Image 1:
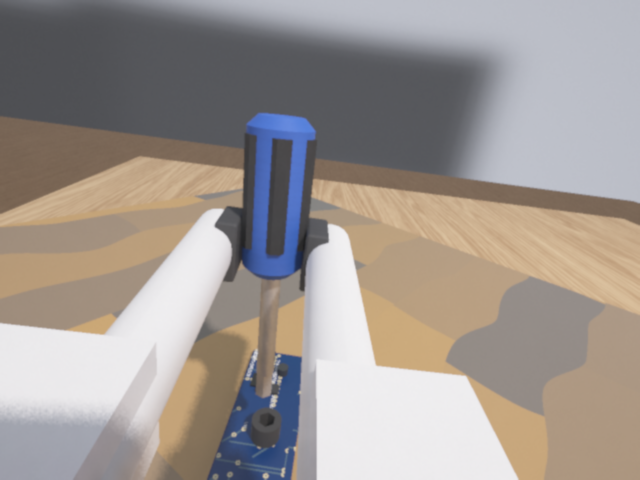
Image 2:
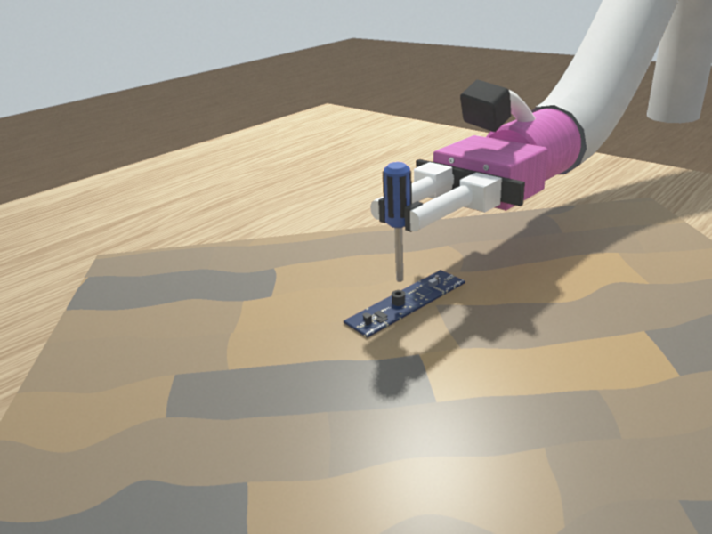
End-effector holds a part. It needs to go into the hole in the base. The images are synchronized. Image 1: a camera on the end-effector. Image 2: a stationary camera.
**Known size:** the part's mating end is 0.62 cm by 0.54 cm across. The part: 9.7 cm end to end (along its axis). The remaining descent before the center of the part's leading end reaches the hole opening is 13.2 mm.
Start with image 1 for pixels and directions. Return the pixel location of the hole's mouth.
[266, 419]
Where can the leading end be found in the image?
[263, 392]
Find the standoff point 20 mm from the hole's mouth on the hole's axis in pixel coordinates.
[271, 379]
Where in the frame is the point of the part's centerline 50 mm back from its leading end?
[271, 271]
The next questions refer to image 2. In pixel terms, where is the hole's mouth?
[398, 293]
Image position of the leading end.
[399, 280]
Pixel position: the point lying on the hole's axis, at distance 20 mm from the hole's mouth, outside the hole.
[397, 272]
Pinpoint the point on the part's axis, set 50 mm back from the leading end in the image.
[398, 224]
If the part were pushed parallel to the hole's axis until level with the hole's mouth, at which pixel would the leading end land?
[400, 294]
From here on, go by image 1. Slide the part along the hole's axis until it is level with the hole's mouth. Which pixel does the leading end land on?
[260, 418]
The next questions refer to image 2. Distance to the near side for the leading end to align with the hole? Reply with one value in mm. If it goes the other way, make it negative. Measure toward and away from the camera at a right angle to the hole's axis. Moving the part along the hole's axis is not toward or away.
-1.8
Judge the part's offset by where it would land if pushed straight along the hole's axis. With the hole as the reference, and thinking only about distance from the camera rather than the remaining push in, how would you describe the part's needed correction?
Further from the camera
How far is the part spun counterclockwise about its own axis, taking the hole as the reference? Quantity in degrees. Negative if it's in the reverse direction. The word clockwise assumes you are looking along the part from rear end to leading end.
5
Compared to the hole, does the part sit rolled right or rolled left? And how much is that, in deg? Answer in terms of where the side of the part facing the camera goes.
Right, 5°
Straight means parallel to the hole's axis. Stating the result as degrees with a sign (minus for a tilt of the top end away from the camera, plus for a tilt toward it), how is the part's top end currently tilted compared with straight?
+2°
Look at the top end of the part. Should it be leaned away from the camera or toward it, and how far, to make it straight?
Away from the camera, 2 degrees
